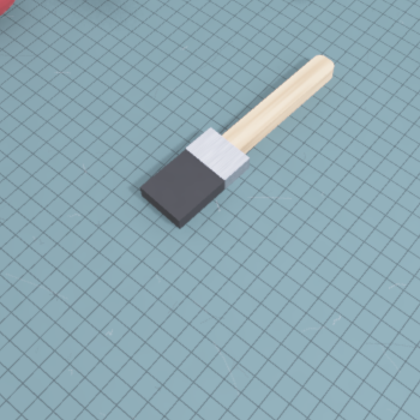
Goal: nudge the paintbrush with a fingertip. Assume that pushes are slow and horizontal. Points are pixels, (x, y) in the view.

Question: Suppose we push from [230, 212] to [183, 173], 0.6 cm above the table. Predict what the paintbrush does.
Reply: It slides, and turns clockwise by about 20° (seen from above).
